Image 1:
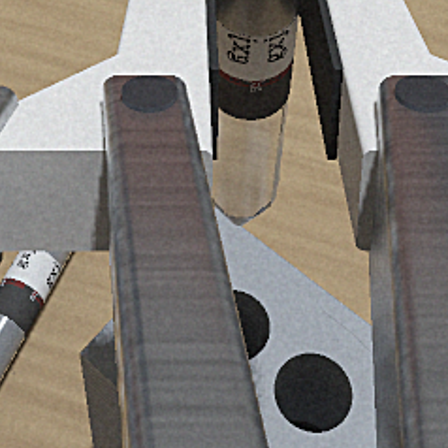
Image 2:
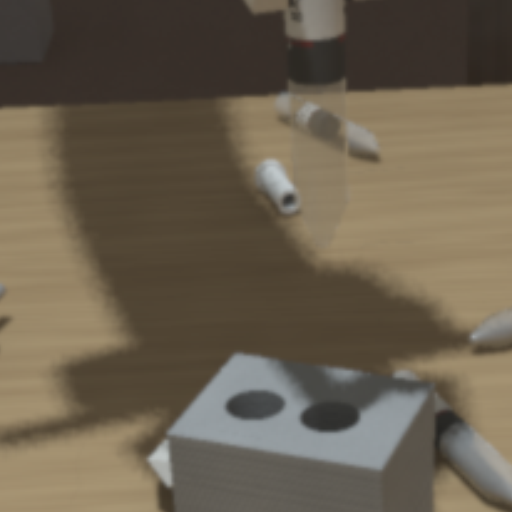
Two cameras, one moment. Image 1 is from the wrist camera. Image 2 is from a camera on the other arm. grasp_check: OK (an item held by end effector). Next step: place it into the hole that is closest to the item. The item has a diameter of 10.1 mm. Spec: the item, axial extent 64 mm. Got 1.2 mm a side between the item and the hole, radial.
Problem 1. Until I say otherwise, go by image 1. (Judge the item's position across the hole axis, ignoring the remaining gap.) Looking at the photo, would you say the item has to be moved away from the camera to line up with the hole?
Yes

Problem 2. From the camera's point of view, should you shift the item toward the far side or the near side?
The far side
